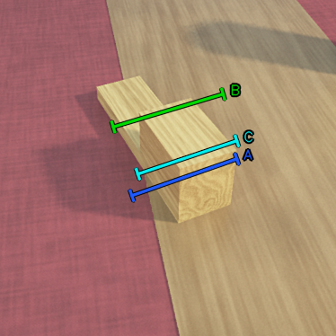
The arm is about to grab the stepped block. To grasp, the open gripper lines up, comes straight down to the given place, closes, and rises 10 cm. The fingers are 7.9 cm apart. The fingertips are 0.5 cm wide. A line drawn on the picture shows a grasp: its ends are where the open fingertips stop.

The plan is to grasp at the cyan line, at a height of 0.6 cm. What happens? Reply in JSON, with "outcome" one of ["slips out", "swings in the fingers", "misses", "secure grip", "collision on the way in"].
{"outcome": "secure grip"}
